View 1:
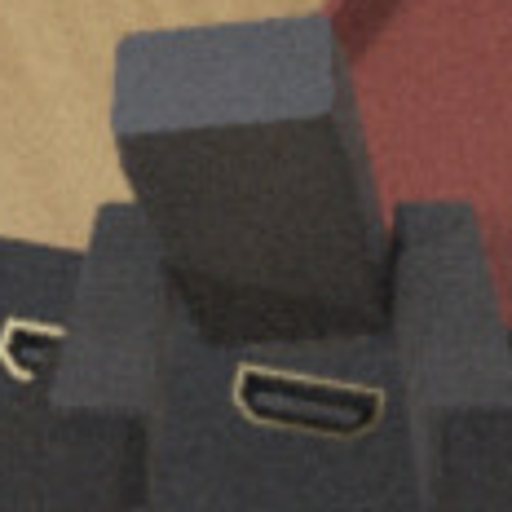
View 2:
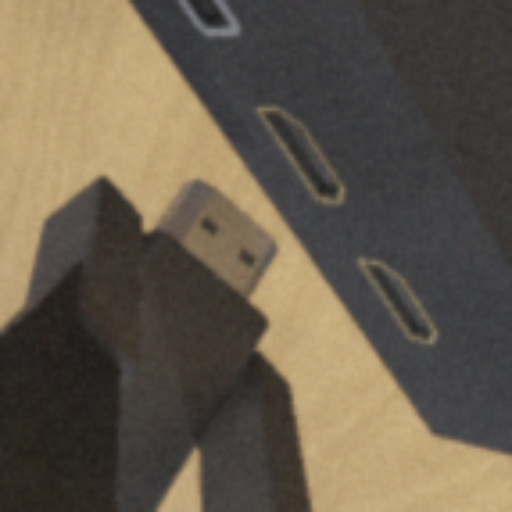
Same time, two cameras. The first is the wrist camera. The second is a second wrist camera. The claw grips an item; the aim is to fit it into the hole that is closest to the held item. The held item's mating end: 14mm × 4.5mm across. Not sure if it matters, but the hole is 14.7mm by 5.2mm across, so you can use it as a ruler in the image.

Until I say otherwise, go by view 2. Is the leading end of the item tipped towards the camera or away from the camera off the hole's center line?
Towards
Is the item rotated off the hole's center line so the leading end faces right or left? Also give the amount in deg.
Left, 5.7°
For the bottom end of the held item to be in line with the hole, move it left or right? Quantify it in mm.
Right, 2.0 mm
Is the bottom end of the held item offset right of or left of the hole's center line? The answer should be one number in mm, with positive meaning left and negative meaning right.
2.0
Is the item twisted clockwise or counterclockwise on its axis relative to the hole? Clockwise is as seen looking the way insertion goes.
Counterclockwise
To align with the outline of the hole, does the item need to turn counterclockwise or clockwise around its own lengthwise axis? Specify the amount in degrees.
Clockwise, 12.8°
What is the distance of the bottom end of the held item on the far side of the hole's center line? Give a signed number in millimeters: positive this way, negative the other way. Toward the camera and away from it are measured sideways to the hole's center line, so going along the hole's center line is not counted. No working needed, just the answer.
2.9
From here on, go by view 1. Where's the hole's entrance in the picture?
[306, 404]
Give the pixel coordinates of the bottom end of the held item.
[311, 335]
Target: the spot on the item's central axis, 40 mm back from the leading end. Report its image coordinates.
[236, 119]
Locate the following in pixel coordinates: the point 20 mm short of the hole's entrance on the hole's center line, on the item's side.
[299, 326]
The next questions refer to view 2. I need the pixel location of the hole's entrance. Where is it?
[305, 156]
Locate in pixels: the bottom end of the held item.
[237, 214]
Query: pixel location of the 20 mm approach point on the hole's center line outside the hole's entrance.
[209, 278]
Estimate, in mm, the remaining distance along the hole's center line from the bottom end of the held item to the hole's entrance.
10.2 mm
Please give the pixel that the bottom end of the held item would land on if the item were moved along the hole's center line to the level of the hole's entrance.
[284, 154]
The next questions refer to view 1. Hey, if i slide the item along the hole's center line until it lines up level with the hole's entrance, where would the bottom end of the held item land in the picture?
[314, 374]
